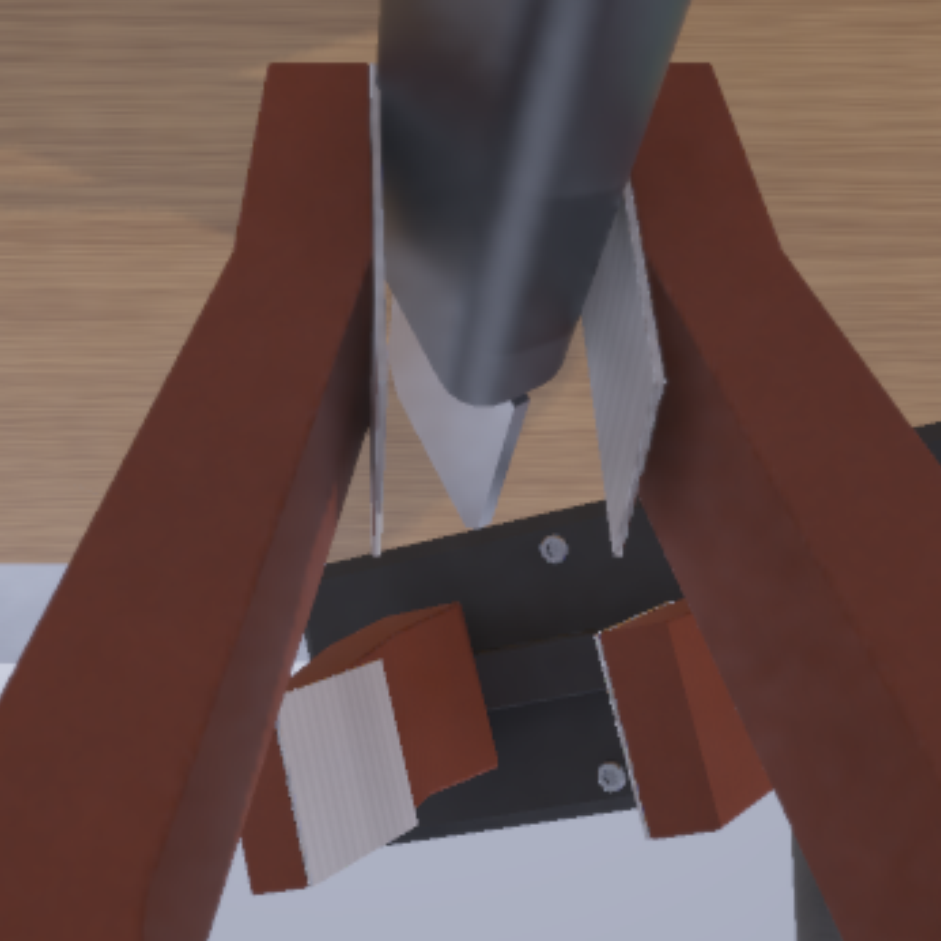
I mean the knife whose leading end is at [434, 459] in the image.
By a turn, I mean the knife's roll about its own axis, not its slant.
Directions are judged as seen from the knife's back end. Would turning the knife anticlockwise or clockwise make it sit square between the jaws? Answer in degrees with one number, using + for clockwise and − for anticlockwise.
25
